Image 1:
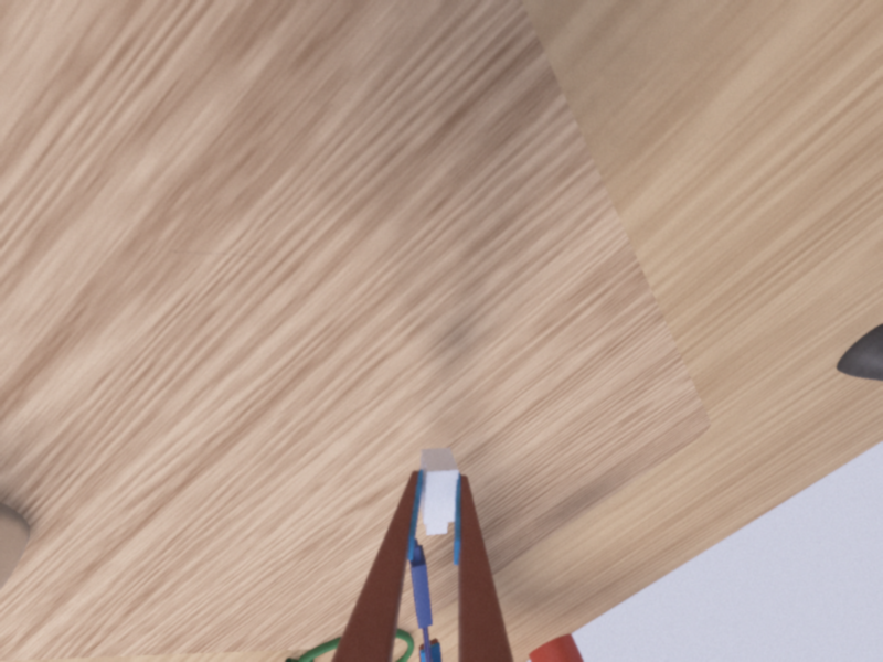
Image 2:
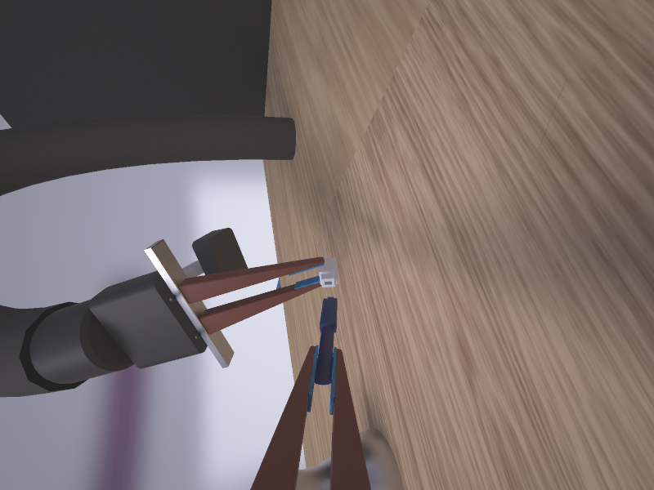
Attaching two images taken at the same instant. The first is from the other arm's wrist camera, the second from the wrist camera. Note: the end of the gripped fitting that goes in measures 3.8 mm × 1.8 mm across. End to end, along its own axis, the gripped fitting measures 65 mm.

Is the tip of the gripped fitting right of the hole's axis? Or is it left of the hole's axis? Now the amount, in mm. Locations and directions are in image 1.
Left, 5.6 mm
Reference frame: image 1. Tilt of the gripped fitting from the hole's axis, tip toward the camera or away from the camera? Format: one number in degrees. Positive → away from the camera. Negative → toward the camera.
-0.5
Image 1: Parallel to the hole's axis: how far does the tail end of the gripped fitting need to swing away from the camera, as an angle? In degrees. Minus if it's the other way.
-0.5
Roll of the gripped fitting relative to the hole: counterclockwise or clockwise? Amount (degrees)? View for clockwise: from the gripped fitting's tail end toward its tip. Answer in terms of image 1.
Can't tell exactly from this view: somewhere between 17.0° clockwise and 11.0° counterclockwise. I'd look again from closer, or from another side.
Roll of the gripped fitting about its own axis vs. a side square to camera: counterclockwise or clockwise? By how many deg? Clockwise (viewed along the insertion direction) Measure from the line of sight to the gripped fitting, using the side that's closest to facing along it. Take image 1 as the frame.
Unclear from this view: somewhere between 8.0° clockwise and 20.0° counterclockwise. I'd look again from closer, or from another side.
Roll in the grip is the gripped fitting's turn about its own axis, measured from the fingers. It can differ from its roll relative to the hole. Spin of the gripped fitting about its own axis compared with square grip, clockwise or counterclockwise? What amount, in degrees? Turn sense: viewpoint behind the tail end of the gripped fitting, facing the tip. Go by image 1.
Hard to tell from this view: somewhere between 9.0° clockwise and 19.0° counterclockwise. I'd look again from closer, or from another side.
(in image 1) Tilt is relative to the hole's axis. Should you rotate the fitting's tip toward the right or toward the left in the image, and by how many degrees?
Toward the right, 8.0°
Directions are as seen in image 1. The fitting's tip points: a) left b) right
a
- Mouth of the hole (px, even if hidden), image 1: [434, 524]
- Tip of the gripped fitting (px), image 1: [415, 543]
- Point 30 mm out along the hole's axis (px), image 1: [428, 597]
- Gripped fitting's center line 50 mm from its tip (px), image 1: [428, 655]
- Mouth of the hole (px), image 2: [328, 283]
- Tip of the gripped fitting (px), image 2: [330, 298]
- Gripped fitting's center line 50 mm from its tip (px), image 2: [325, 354]
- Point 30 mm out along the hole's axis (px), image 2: [327, 315]
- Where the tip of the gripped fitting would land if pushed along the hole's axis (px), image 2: [331, 290]
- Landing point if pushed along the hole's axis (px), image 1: [416, 523]
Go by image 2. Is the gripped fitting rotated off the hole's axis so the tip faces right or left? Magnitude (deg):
Right, 2.1°
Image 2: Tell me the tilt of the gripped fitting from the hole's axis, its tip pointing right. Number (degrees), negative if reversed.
+2.1
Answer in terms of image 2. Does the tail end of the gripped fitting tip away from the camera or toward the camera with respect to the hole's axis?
Toward
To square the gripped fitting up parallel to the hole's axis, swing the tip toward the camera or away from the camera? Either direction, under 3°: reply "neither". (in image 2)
Toward
